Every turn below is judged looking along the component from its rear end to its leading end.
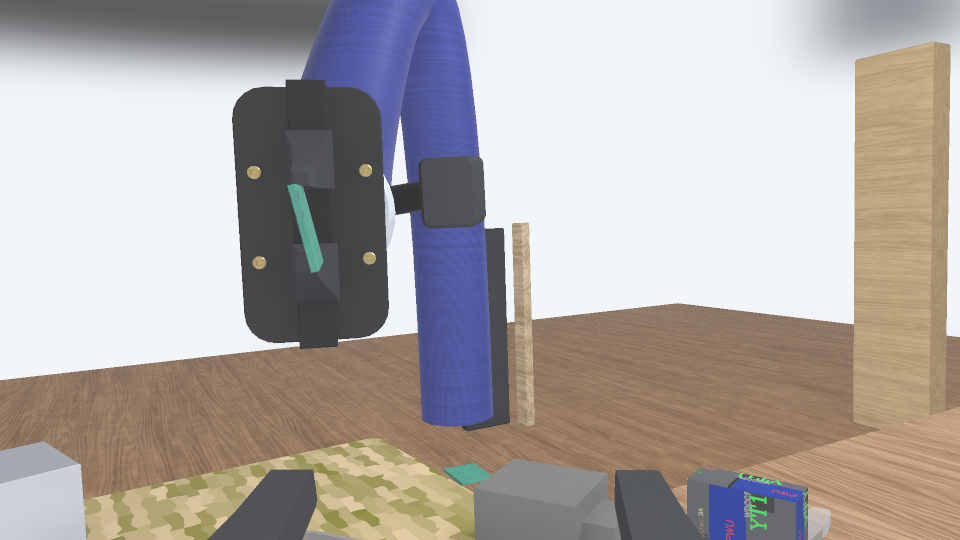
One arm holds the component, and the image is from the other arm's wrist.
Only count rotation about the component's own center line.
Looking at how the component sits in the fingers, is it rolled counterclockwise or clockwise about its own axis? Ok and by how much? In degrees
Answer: 12° clockwise
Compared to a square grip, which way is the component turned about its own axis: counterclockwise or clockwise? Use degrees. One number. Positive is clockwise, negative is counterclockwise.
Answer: 12
